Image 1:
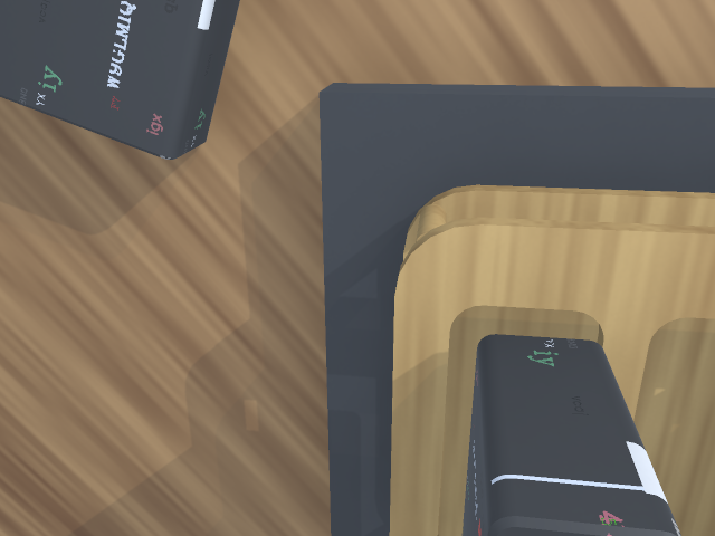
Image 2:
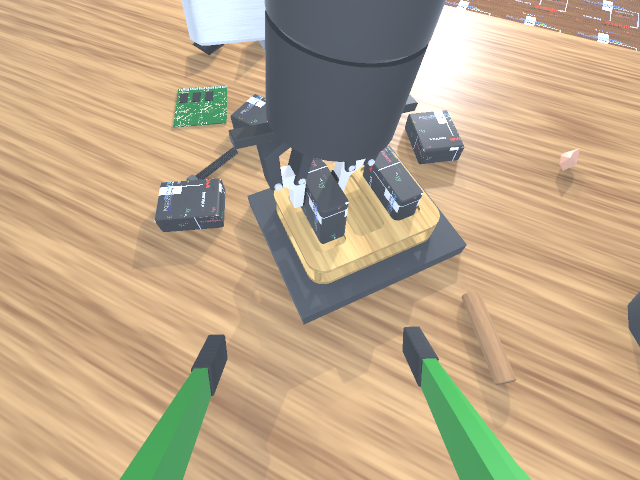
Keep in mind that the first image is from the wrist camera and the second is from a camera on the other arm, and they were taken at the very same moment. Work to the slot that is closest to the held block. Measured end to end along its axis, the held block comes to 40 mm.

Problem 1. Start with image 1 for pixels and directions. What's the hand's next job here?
It's lined up and straight, so slide it straight in.
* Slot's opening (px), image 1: [512, 452]
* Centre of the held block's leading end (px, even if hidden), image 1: [524, 469]
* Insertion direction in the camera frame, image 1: [0.14, -0.39, 0.91]
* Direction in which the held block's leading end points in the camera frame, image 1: [0.14, -0.39, 0.91]
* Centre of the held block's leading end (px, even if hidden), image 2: [318, 212]
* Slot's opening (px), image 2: [316, 217]
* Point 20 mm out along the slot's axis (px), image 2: [316, 201]
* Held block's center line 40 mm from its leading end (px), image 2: [318, 177]
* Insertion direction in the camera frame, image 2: [0.00, 0.50, 0.86]
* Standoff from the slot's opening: 4.7 mm
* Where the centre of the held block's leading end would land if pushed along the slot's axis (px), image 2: [318, 216]
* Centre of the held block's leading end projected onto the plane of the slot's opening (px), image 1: [522, 451]
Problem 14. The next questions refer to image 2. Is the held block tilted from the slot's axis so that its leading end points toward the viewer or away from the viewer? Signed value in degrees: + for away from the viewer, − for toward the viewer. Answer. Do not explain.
0
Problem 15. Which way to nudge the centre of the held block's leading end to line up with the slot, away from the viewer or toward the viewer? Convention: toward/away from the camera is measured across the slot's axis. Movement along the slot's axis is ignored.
Toward
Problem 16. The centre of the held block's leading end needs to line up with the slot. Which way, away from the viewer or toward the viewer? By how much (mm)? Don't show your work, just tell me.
Toward, 1.1 mm
